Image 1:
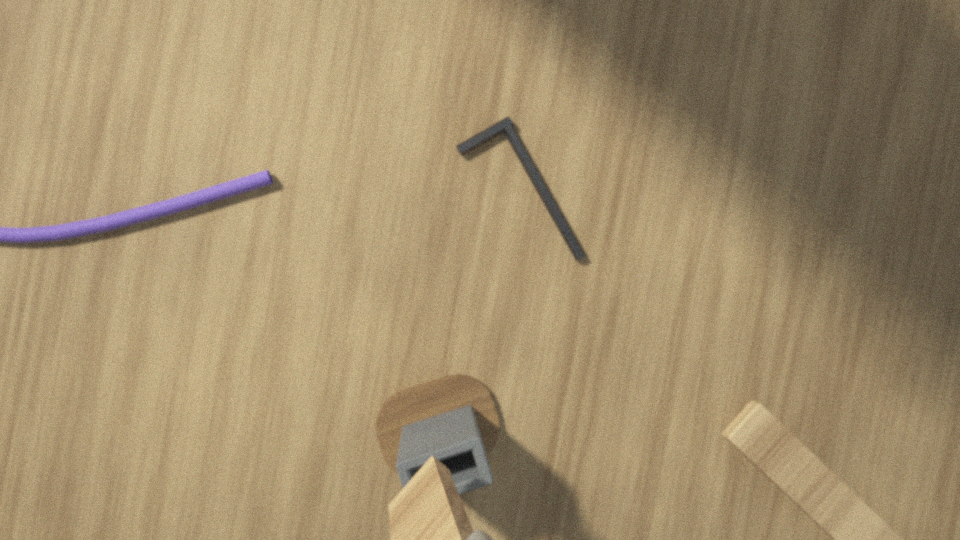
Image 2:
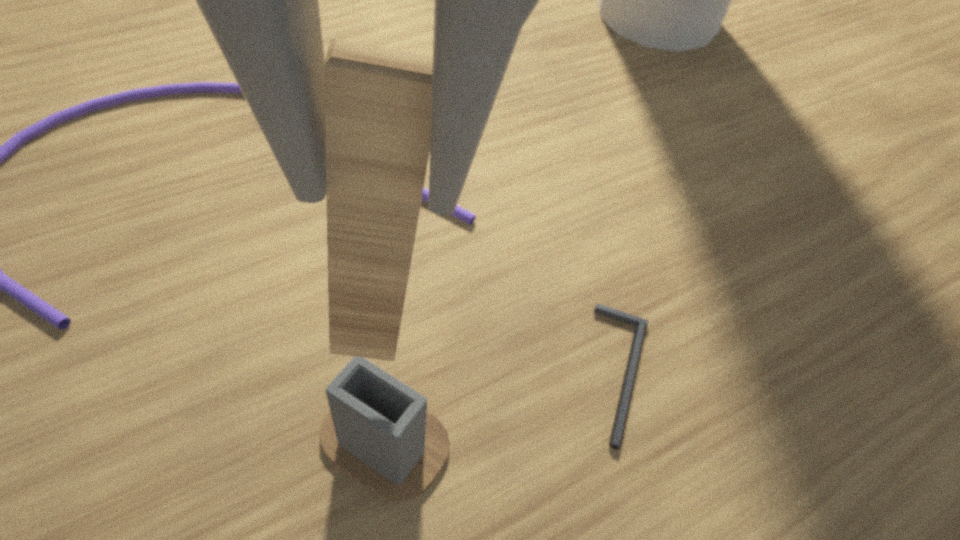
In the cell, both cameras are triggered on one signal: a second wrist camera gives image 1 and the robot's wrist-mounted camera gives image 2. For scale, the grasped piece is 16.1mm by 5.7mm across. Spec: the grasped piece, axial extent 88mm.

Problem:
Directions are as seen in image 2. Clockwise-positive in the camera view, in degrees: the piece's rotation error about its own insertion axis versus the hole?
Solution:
-30.3°
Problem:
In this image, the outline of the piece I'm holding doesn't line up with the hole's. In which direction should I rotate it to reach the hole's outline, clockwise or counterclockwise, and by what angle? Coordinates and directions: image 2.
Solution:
Clockwise, 30.3°.
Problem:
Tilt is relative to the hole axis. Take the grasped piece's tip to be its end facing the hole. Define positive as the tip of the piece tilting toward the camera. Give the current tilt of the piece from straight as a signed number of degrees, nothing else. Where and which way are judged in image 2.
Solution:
-3.4
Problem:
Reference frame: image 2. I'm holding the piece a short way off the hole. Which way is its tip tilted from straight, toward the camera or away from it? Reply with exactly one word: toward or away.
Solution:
away
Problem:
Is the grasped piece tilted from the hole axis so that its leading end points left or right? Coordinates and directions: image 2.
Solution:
Left
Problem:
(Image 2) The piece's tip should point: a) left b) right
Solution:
b
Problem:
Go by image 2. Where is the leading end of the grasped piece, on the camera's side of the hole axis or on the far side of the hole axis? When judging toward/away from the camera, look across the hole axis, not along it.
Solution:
Far side
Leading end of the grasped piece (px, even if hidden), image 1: (418,486)
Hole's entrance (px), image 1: (445,474)
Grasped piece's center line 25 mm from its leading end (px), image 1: (427,524)
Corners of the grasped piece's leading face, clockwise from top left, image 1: (432,459), (443,469), (404,513), (393,503)
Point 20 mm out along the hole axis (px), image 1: (446,503)
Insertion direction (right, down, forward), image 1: [-0.08, -0.03, 1.00]
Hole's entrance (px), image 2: (376,394)
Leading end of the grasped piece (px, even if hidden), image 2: (363,348)
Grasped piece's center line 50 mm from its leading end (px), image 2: (373,227)
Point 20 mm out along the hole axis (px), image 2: (372,356)
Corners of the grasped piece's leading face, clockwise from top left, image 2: (336,338), (393,345), (391,359), (333,352)
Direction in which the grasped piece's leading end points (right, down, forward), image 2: [-0.19, 0.56, 0.81]
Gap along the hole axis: 12.6 mm
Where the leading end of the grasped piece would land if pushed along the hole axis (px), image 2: (366,372)
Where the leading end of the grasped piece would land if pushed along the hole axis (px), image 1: (419,468)
